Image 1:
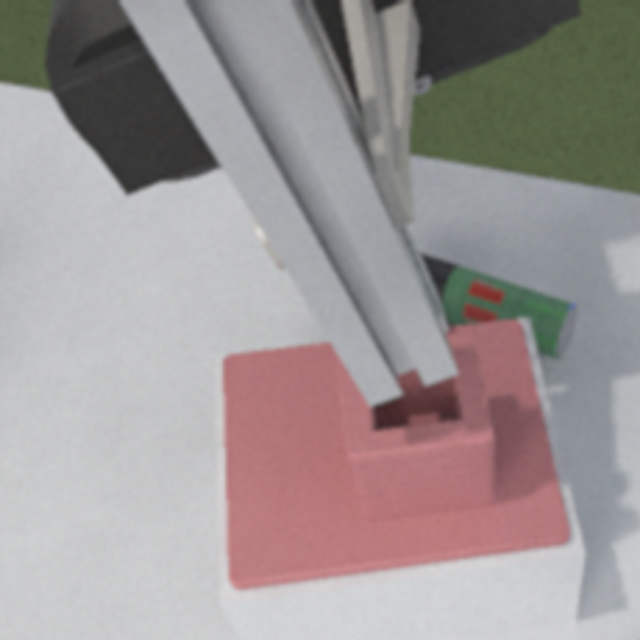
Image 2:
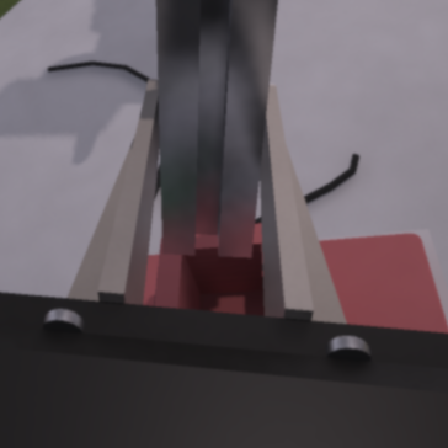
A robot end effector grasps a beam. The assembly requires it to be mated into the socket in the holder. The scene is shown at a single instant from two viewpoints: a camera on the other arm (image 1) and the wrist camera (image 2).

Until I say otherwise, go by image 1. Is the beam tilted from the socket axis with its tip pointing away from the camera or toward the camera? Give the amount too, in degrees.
0.0°
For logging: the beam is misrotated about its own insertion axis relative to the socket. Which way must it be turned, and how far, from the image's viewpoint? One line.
clockwise 2.6 degrees
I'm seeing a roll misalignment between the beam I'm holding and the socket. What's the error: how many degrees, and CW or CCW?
2.6° CCW
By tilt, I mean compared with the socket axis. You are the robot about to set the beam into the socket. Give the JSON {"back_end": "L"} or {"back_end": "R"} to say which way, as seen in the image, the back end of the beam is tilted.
{"back_end": "L"}
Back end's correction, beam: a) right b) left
a
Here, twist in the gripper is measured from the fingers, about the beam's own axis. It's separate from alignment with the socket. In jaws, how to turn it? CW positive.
+2.6°
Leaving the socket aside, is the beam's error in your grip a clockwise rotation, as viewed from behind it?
No
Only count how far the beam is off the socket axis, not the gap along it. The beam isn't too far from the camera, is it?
No, it isn't.
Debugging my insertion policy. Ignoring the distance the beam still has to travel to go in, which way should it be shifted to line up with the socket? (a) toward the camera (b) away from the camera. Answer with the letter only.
b
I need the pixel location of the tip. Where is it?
(406, 355)
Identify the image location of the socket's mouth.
(412, 391)
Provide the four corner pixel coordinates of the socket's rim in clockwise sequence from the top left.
(364, 363), (451, 352), (463, 419), (372, 431)
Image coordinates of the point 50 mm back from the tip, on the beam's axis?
(295, 139)
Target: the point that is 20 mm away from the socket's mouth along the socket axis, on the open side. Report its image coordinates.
(403, 323)
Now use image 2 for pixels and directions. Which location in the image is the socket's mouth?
(220, 283)
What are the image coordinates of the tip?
(206, 219)
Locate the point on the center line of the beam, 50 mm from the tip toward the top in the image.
(211, 52)
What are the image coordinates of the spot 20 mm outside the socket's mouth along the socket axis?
(200, 231)
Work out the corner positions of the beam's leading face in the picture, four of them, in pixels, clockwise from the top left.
(165, 184), (245, 187), (251, 257), (162, 253)
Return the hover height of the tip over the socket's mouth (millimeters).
17 mm
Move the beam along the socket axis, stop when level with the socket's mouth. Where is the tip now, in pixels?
(221, 262)
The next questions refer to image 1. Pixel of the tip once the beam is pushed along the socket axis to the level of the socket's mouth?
(414, 410)
